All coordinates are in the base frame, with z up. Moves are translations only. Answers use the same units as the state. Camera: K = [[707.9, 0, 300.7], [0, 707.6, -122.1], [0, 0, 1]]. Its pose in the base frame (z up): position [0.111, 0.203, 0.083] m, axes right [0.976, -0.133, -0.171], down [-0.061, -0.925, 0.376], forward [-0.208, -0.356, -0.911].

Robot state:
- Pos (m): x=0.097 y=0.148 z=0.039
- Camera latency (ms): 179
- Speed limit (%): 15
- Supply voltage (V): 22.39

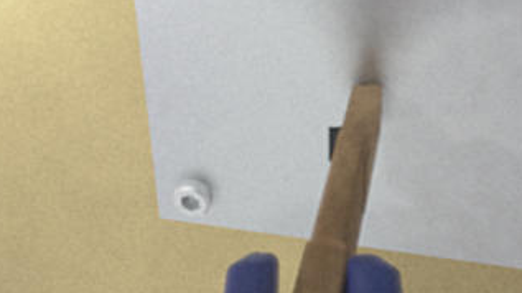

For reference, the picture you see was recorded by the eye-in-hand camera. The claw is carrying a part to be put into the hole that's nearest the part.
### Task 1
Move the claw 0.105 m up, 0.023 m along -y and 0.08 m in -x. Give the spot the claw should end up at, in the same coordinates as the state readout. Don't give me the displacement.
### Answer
x=0.017 y=0.125 z=0.144
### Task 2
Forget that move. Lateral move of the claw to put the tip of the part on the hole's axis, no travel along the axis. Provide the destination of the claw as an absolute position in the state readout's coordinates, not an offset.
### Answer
x=0.094 y=0.141 z=0.039
